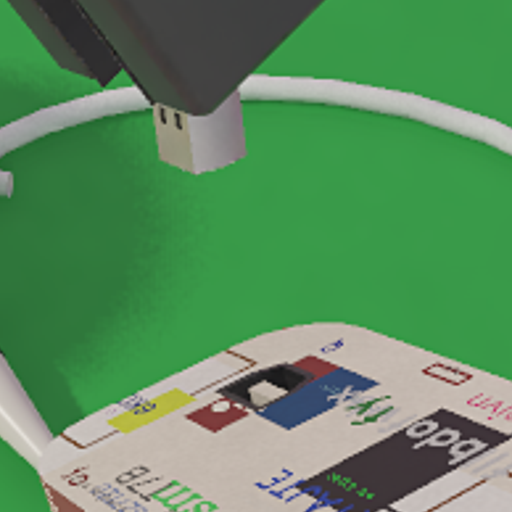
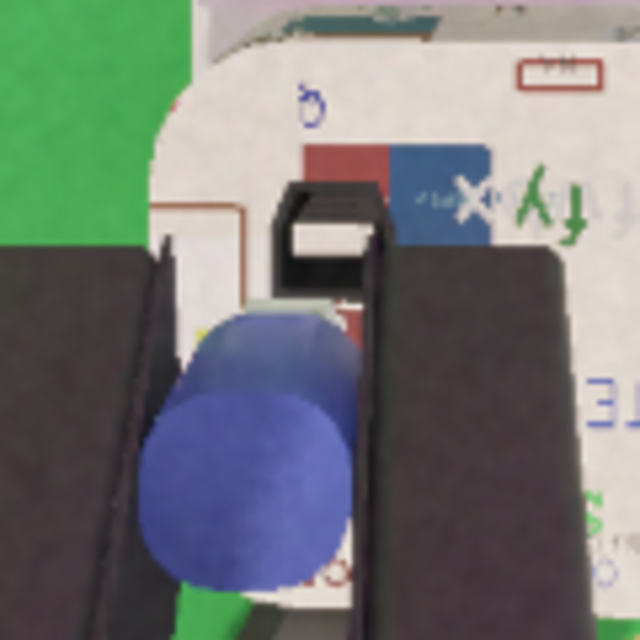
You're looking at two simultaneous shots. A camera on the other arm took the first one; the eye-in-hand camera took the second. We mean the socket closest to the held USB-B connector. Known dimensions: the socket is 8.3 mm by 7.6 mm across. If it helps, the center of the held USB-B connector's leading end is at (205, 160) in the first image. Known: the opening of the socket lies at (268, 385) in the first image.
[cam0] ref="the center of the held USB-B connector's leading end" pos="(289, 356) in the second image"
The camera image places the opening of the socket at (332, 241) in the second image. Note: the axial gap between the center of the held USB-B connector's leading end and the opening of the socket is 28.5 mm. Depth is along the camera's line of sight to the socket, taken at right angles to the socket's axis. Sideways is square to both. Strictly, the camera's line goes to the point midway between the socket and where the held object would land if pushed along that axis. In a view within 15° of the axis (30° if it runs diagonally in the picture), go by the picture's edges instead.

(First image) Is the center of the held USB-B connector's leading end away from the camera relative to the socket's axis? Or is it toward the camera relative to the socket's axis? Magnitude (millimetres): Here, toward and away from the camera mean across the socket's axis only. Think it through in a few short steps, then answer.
The first image: tip at (205, 160), socket at (268, 385)
The second image: tip at (289, 356), socket at (332, 241)
Let g be the gap along the axis, d the offset away from the first image's camera, and s the offset to the right in the first image
s ≈ 0.1 mm
In the first image it looks 25.8 mm out along the axis: 0.92 g + 0.4 d = 25.8
In the second image it looks 1.0 mm across the axis (right is positive): -1.0 d - 0.05 s = 1.0
Solving: g = 28.5 mm, d = -1.0 mm
Final answer: 1.0 mm toward
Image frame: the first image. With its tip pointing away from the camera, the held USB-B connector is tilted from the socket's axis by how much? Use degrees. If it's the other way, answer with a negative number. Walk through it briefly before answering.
If it were straight, the held USB-B connector would be seen about 75° from end-on
It's seen about 73° from end-on
Its back end leans 75 - 73 = 2° toward the camera, so its tip points away from the camera
Final answer: 2
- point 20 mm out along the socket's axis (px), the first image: (224, 228)
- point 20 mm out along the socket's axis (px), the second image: (294, 314)
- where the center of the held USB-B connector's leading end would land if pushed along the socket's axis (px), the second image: (344, 245)
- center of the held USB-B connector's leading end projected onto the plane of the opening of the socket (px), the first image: (270, 387)
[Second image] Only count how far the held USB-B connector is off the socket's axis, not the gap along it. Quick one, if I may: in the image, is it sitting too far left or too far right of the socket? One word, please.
right
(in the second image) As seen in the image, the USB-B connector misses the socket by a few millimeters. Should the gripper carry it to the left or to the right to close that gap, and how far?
To the left, 1.0 mm
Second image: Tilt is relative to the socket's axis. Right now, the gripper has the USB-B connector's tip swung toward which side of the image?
Left
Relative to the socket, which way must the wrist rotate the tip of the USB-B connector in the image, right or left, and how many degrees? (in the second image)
Right, 2 degrees
